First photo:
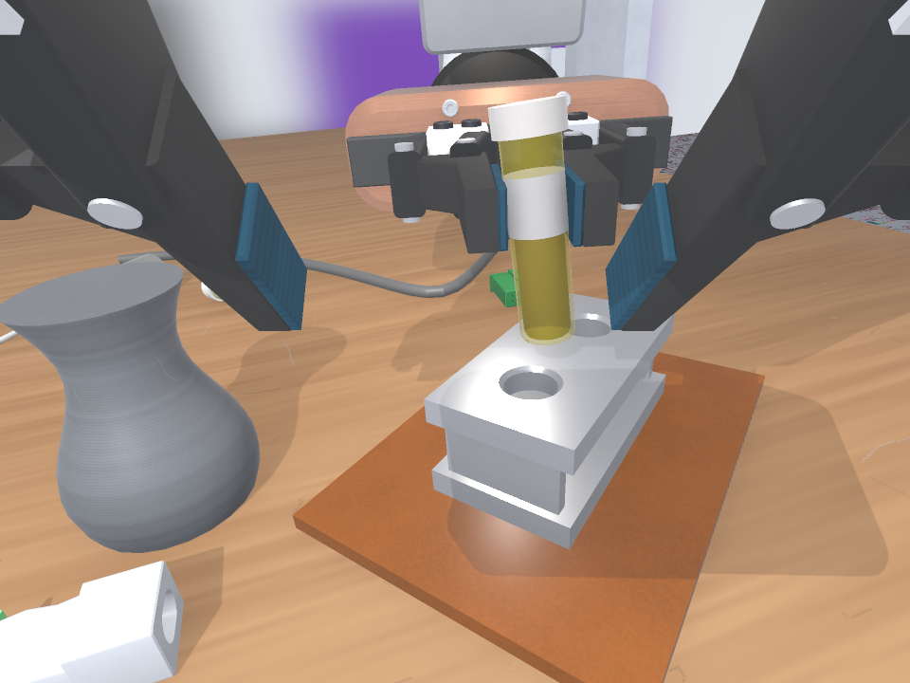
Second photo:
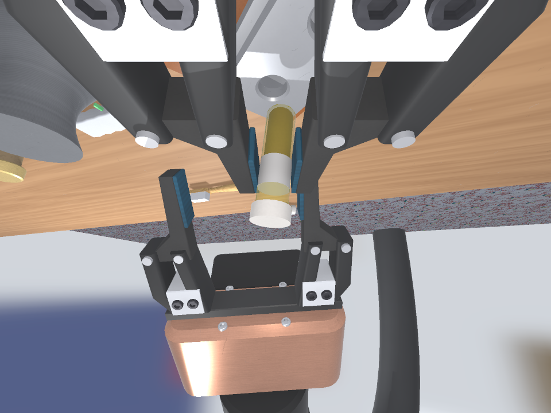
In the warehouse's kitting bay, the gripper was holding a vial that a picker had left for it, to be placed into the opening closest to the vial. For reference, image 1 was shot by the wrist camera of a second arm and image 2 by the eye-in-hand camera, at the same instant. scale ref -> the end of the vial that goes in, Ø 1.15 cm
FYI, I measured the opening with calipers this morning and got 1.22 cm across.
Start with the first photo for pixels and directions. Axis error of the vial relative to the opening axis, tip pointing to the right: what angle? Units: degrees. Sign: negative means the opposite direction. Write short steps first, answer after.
Tip at (548, 334)
30 mm back along its center line: (534, 191)
If it were straight, that would be at (551, 191)
The difference has a component of 16.1 px to the left
At about 5.4 px/mm, that's 16.1 / 5.4 = 3.0 mm
Its back end leans asin(3.0 / 30) = 6° that way, so its tip points to the right
Final answer: +6
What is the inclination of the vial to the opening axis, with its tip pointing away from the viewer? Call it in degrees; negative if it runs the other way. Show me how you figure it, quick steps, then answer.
If it were straight, the vial would be seen about 63° from end-on
It's seen about 65° from end-on
Its back end leans 65 - 63 = 2° away from the viewer, so its tip points toward the viewer
Final answer: -2
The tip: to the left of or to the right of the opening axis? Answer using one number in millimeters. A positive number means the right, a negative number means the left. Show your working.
Tip at (548, 334), opening at (530, 381)
Gap along the axis ≈ 11.9 mm
Pushed straight in, it lands at (547, 382)
Its miss has a component of 16.3 px to the right
Scale that way ≈ 4.52 px/mm
Offset = 16.3 / 4.52 = 3.6 mm
Final answer: +3.6
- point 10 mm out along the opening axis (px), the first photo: (530, 342)
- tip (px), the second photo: (281, 113)
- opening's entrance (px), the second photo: (272, 89)
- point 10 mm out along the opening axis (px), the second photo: (272, 108)
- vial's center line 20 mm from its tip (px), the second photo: (276, 156)
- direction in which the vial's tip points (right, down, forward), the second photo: [0.09, -0.93, 0.36]
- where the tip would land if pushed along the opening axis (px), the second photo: (281, 89)
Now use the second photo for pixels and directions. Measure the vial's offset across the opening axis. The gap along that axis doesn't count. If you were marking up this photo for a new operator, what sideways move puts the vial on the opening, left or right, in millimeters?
Left, 3.6 mm
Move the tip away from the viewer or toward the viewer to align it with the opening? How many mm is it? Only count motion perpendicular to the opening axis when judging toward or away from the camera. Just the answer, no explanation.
toward, 0.4 mm
